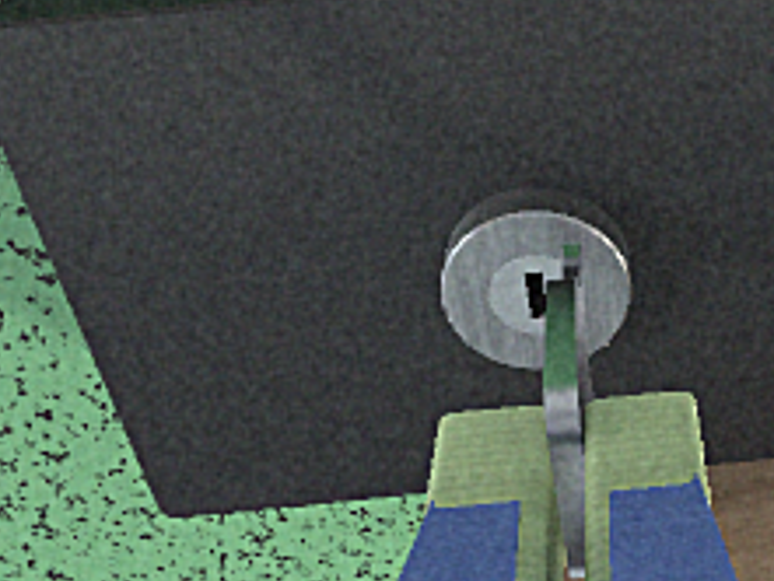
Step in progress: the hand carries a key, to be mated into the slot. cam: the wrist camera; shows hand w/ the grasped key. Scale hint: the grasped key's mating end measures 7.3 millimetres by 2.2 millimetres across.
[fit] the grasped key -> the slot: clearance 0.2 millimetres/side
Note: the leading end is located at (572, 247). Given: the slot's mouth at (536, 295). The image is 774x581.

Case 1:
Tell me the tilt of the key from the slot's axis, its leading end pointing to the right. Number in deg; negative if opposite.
-0.4
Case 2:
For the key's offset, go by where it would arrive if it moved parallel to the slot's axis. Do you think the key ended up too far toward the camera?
Yes
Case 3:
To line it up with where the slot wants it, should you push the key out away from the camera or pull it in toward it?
Push out
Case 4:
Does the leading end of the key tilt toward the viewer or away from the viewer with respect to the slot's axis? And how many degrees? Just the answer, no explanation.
Away, 0.1°
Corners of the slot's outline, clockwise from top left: (524, 273), (542, 271), (549, 316), (531, 318)
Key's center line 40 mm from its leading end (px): (574, 447)
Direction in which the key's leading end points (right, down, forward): [-0.08, -0.51, 0.86]
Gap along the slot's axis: 0.2 mm
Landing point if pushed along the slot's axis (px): (572, 247)
